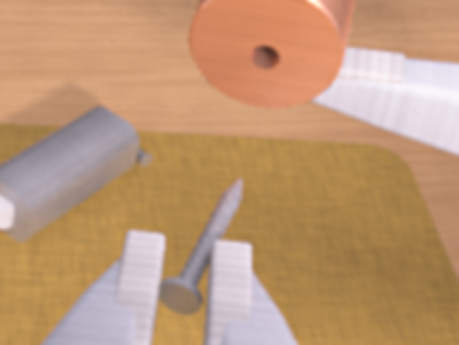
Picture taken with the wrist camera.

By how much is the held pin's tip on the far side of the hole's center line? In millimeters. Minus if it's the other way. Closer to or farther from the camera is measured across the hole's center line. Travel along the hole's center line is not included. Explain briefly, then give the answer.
Leading end at (241, 179), hole at (265, 57)
Gap along the axis ≈ 28.4 mm
Pushed straight in, it lands at (271, 63)
Its miss has a component of 4.1 px away from the camera
Scale that way ≈ 4.52 px/mm
Offset = 4.1 / 4.52 = 0.9 mm
So: 0.9
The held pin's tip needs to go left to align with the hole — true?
Yes
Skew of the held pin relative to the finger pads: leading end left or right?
Right
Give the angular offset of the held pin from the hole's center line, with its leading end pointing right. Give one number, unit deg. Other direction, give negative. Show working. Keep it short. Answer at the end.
Leading end at (241, 179)
20 mm back along its center line: (194, 267)
If it were straight, that would be at (214, 278)
The difference has a component of 21.8 px left
At about 6.97 px/mm, that's 21.8 / 6.97 = 3.1 mm
Its back end leans asin(3.1 / 20) = 9° that way, so its leading end points right
So: 9
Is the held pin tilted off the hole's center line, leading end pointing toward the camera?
No
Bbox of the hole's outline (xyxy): [250, 45, 280, 69]
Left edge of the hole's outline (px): (250, 53)
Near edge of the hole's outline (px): (268, 45)
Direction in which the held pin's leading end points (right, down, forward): [0.41, -0.69, 0.60]
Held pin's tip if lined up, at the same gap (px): (233, 172)
